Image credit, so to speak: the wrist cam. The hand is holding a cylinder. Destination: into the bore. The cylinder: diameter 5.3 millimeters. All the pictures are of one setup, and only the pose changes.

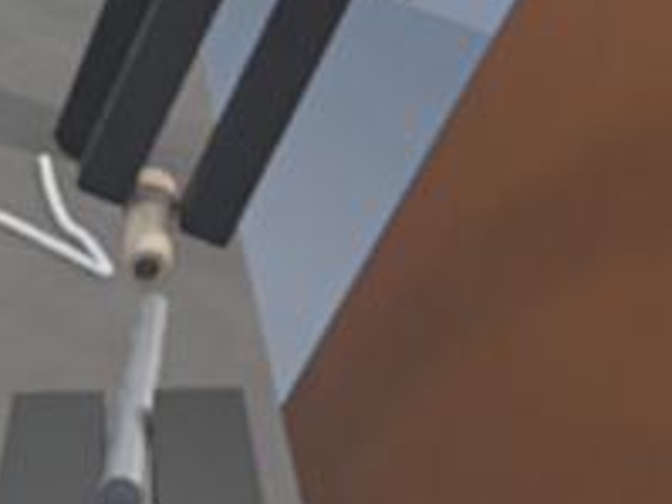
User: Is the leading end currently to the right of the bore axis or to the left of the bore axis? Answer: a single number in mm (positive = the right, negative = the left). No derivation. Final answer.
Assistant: 1.6
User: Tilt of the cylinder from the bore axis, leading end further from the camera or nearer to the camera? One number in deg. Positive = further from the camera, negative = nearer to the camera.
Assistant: 14

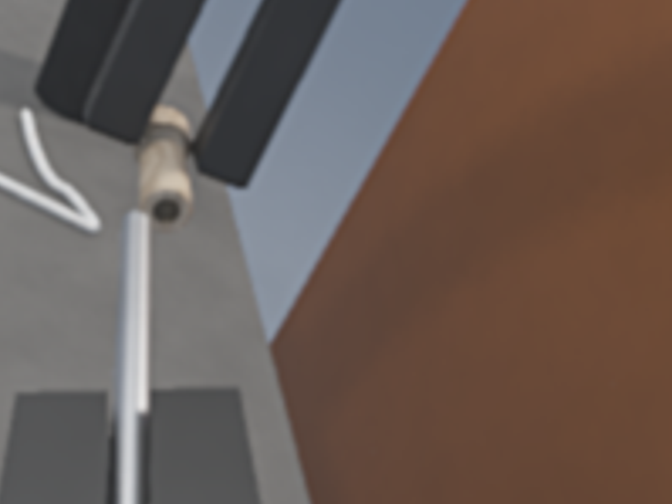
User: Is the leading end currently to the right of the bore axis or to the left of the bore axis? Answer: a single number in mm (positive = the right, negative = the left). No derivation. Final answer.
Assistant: -5.9
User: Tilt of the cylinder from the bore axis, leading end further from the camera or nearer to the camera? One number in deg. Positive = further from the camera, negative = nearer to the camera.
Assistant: -5

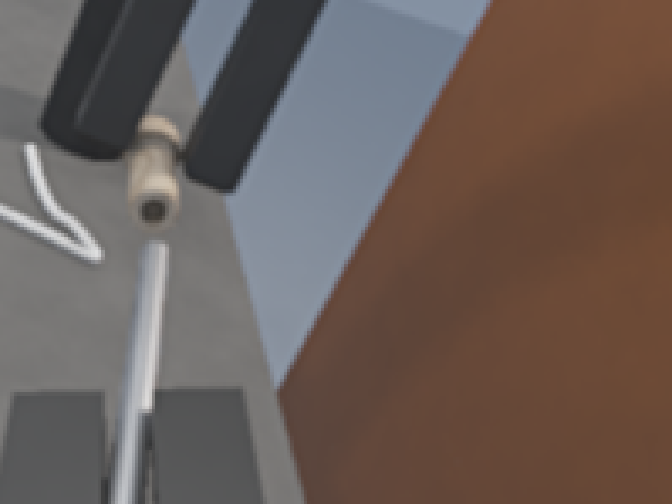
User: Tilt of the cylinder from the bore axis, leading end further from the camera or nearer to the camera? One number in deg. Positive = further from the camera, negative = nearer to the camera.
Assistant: 0

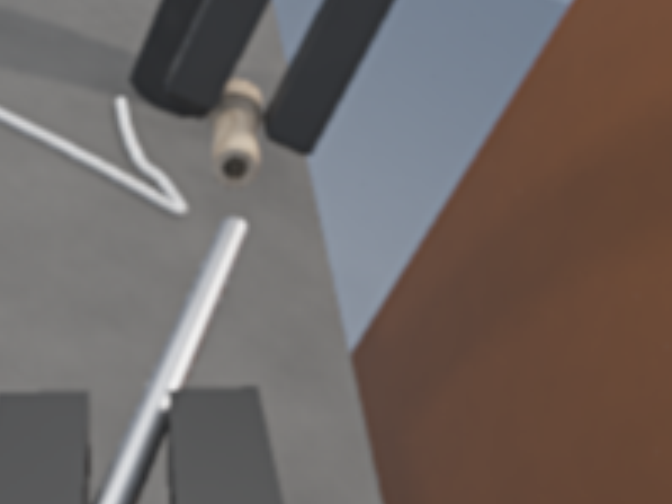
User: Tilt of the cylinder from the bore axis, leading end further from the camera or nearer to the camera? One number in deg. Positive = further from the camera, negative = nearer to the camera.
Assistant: -5

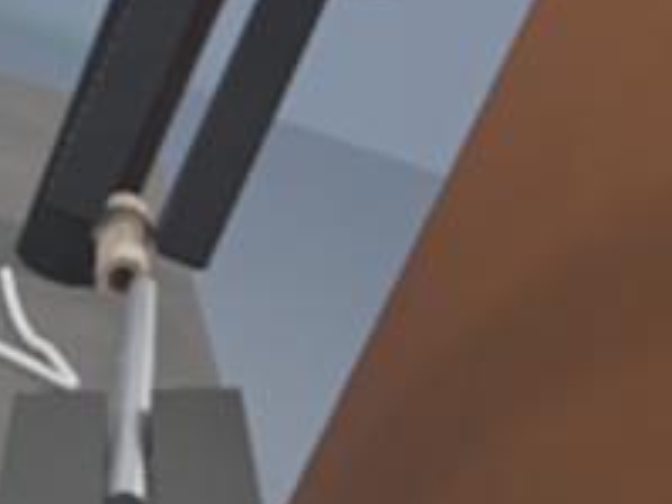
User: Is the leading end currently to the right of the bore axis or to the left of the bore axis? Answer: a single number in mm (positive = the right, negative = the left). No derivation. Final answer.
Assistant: 3.9
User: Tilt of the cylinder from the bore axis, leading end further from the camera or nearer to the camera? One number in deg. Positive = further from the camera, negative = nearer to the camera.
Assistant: 0

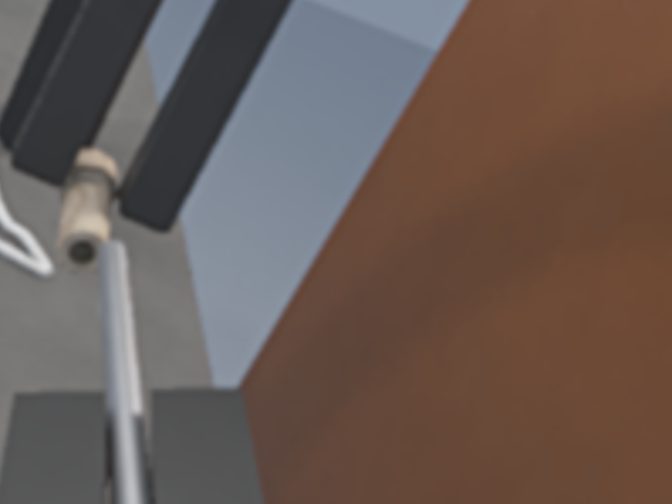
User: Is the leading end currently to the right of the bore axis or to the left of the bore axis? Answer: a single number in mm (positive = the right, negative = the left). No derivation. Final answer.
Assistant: 5.4
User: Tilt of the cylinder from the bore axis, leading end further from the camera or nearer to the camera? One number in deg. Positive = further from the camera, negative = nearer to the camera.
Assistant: 0

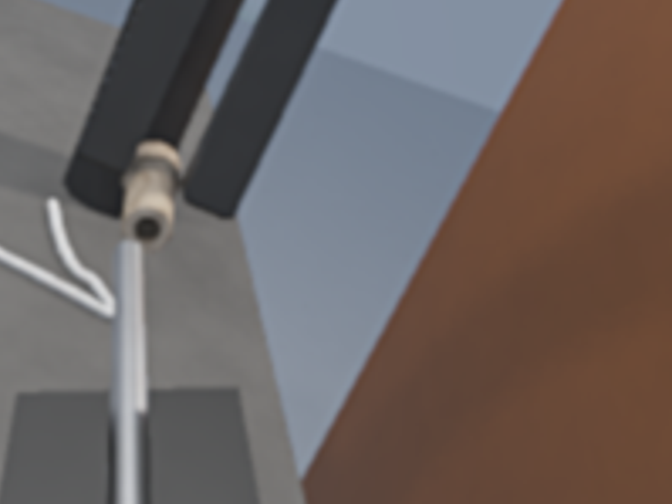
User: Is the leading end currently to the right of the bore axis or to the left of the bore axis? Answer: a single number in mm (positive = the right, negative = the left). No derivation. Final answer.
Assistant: -3.1
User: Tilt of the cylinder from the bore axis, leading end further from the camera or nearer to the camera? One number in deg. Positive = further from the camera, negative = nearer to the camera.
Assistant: -4

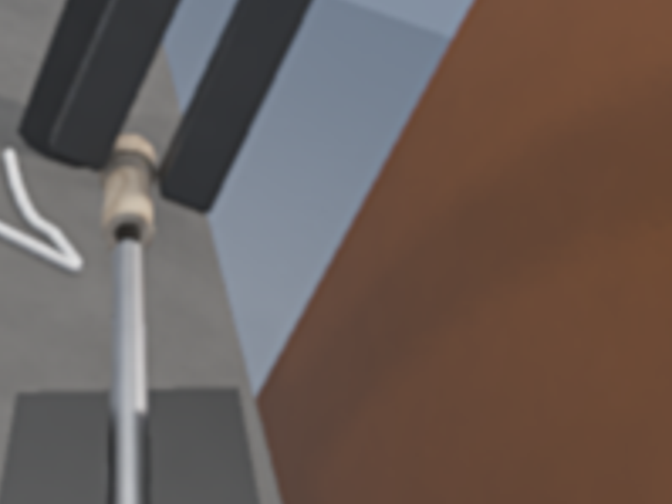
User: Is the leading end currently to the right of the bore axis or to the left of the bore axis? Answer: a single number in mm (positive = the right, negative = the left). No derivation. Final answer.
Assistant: 0.0
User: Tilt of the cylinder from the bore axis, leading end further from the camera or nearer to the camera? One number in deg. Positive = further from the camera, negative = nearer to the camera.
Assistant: 0
